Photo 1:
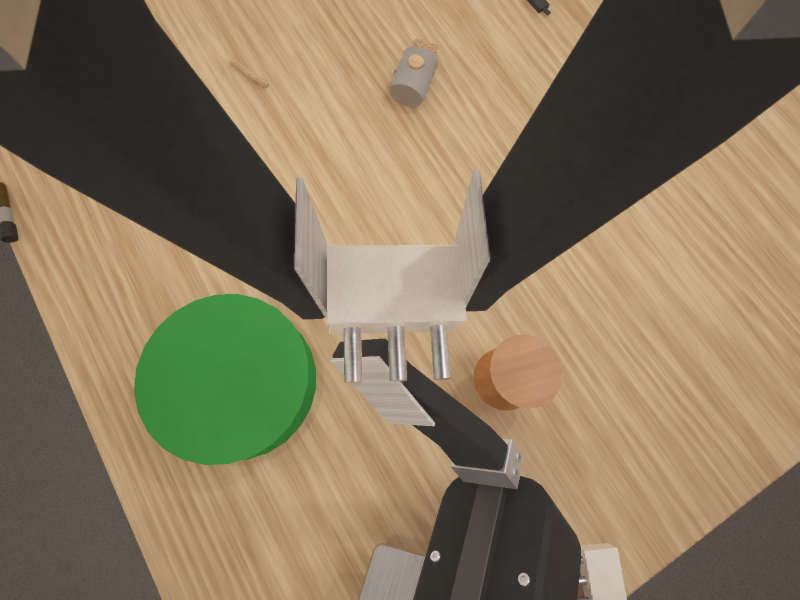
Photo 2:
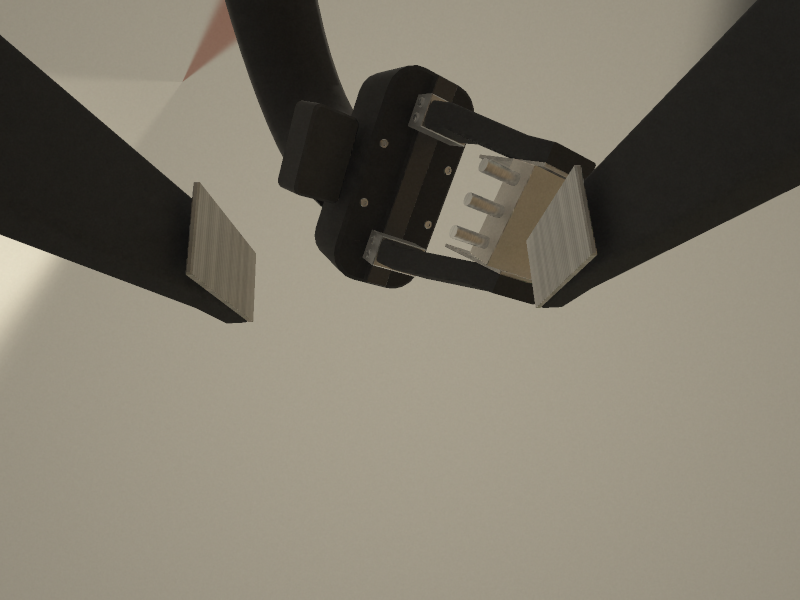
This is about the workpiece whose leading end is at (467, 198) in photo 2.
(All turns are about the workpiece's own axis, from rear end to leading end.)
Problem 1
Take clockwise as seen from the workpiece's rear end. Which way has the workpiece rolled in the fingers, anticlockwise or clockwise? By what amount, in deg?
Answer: 6 degrees anticlockwise
